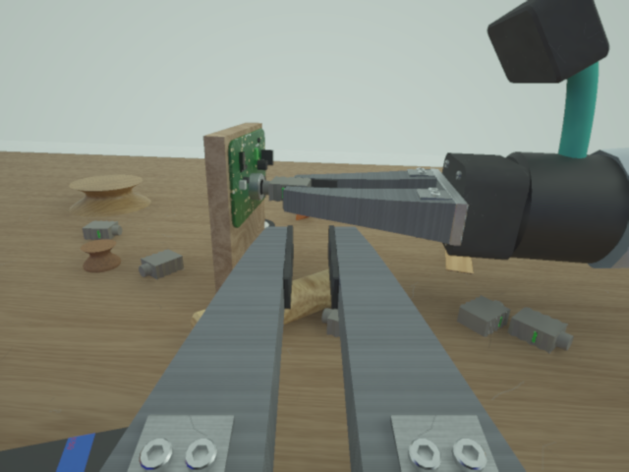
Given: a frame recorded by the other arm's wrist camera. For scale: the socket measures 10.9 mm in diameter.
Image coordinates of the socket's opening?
[261, 187]
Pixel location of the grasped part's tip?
[264, 187]
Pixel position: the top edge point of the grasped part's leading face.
[264, 180]
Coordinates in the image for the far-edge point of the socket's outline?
[263, 187]
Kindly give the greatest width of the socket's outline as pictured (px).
16
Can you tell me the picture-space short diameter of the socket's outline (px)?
4
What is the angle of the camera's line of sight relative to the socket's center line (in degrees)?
75
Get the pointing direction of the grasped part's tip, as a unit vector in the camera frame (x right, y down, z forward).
[-0.99, -0.07, 0.12]
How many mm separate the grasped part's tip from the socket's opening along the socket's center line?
1.5 mm
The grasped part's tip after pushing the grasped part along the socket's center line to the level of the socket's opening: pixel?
[261, 187]
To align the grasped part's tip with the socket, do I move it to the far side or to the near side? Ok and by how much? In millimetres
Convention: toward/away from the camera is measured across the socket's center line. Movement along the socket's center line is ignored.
Hard to tell from this view: probably between 9.0 mm to the near side and 3.0 mm to the far side. I'd look again from closer, or from another side.
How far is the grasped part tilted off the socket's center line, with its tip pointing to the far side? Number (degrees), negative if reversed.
0
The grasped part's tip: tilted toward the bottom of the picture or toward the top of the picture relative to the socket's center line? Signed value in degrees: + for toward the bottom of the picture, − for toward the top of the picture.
0
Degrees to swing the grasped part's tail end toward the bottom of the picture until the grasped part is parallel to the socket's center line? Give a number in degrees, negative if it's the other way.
0
